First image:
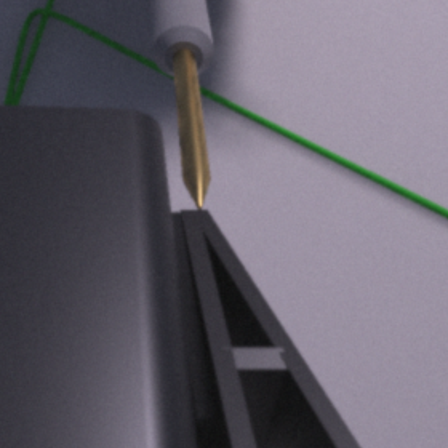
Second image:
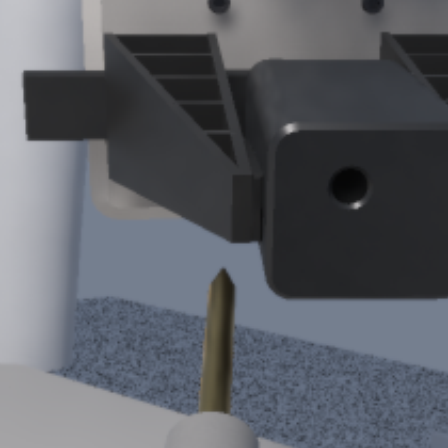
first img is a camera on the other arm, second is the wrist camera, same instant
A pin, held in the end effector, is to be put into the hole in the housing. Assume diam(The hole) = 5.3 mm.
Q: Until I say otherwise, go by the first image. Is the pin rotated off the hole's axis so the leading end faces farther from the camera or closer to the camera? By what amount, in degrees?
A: closer, 10 degrees
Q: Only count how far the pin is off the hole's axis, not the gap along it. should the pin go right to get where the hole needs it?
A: no
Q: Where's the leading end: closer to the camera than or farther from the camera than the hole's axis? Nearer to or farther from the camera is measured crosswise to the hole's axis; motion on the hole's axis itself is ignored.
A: farther
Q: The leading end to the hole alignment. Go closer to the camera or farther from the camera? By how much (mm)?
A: closer, 13 mm
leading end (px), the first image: (199, 208)
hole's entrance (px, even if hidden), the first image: (56, 158)
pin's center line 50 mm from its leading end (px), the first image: (180, 24)
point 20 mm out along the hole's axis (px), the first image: (61, 49)
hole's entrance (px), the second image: (350, 187)
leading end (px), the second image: (223, 268)
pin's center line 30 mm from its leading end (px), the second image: (215, 396)
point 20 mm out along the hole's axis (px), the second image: (374, 232)
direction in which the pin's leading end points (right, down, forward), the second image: [0.02, -0.53, 0.85]
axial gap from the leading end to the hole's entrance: 3 mm
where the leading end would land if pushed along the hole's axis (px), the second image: (222, 262)
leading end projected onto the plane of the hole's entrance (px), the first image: (202, 226)
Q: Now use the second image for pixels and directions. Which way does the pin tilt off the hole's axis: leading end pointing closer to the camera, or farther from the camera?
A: closer
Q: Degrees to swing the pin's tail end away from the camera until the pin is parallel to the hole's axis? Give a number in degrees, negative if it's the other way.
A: -8
